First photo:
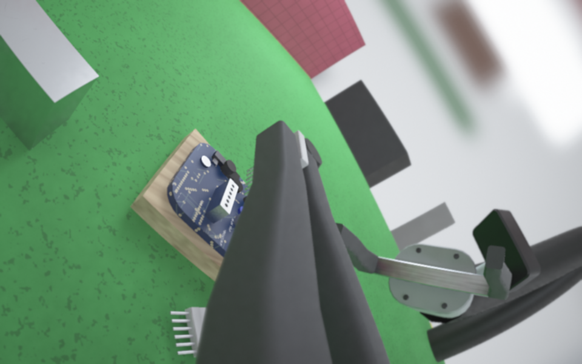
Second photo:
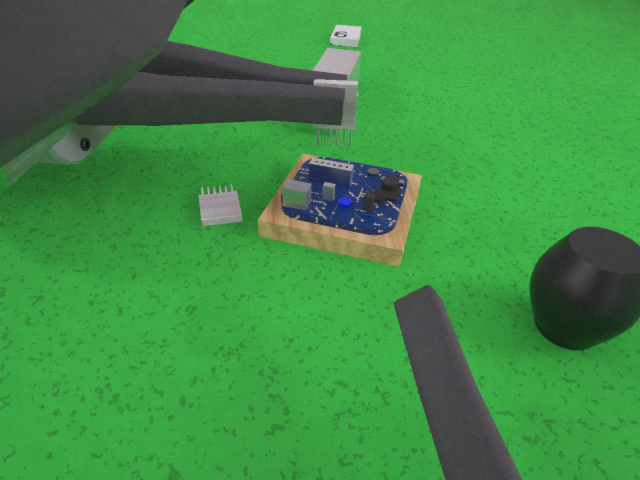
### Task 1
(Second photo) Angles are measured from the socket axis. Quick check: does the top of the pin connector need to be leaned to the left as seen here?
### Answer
No.
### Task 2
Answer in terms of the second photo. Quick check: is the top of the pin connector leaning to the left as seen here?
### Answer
Yes.
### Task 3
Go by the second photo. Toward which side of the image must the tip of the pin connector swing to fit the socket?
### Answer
Left
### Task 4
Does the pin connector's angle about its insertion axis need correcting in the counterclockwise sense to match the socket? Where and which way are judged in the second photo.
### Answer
No.
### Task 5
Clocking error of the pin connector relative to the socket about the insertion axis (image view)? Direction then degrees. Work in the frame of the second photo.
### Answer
CCW 11 deg
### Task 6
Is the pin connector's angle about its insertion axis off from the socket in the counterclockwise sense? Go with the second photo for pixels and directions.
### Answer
Yes.
